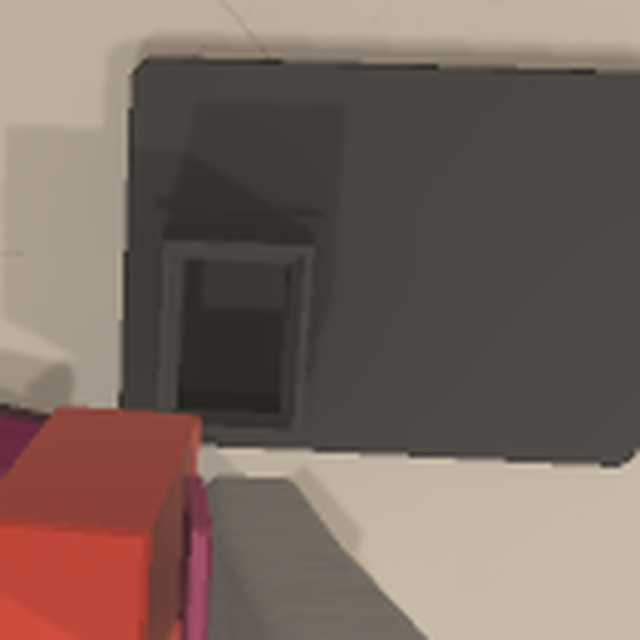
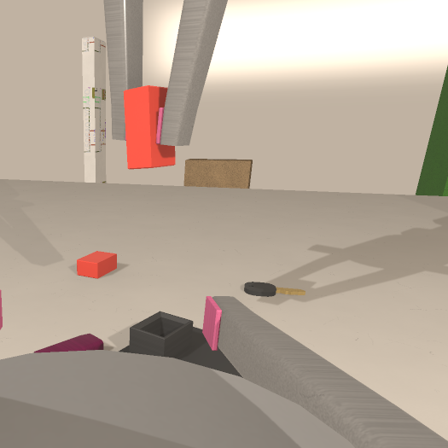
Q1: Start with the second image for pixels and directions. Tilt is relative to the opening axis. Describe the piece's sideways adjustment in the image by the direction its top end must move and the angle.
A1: Right, 4°

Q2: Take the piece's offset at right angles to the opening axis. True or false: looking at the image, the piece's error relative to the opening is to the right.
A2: False

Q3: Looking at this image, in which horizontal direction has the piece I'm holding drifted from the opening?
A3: To the left.

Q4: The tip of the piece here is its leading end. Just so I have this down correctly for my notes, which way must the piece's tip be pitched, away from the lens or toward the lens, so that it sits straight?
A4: Away

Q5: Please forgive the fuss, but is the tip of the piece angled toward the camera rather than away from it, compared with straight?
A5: Yes

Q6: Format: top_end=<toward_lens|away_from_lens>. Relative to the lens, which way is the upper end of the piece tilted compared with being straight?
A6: top_end=away_from_lens

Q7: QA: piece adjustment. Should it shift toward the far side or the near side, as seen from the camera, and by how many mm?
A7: Near side, 5.9 mm
